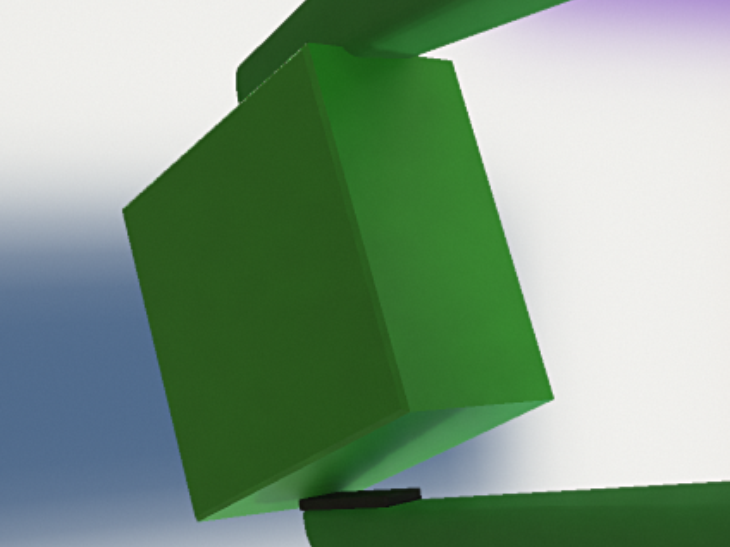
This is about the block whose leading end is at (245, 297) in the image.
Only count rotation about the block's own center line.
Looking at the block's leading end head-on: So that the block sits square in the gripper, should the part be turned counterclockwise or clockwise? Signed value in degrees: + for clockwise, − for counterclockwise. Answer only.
14.4

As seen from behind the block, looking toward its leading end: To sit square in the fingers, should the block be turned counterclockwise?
yes

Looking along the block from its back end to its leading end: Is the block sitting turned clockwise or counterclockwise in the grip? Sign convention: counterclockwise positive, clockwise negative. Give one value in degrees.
-14.4

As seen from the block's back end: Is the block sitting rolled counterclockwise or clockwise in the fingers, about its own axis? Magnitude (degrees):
clockwise, 14.4°
